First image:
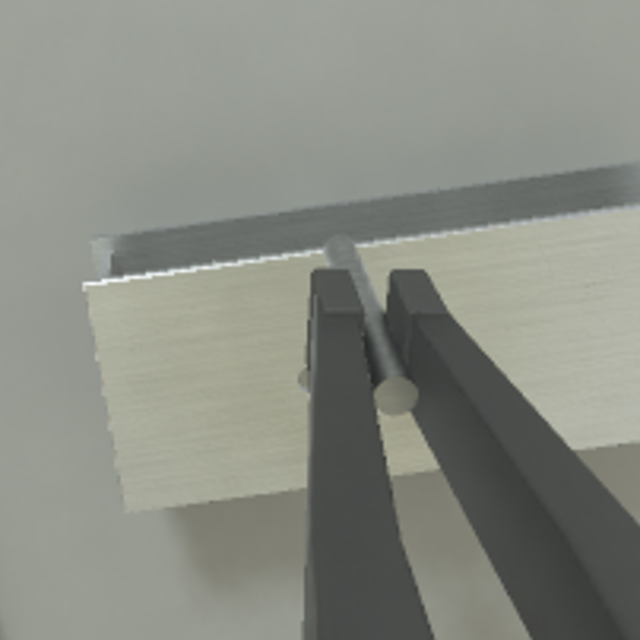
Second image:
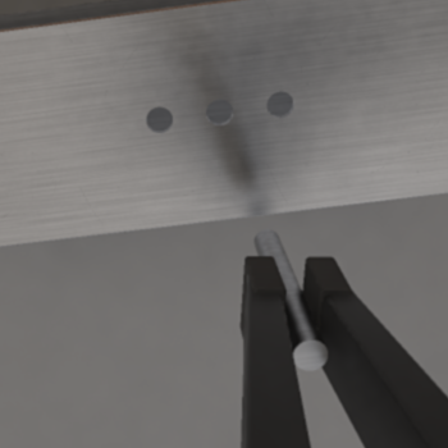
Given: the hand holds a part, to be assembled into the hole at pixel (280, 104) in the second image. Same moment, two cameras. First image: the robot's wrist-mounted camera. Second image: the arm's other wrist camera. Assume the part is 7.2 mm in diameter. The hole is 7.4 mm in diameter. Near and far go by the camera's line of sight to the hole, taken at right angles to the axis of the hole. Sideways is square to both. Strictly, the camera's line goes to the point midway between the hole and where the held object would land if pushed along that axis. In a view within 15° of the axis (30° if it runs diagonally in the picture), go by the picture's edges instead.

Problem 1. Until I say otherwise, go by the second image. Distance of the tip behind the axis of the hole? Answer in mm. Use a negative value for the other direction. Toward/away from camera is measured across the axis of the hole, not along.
32.2
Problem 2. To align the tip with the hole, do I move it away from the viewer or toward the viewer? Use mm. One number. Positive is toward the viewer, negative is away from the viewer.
32.2
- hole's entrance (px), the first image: [313, 379]
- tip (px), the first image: [339, 250]
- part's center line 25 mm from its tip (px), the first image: [358, 299]
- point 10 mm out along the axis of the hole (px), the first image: [319, 400]
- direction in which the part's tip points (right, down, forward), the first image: [-0.02, -0.34, 0.94]
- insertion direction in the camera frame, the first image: [-0.04, -0.31, 0.95]
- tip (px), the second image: [266, 241]
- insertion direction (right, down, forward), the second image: [0.00, -0.37, 0.93]
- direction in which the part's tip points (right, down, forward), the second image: [-0.02, -0.34, 0.94]
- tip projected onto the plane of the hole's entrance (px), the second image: [262, 227]
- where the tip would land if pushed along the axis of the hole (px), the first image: [332, 234]
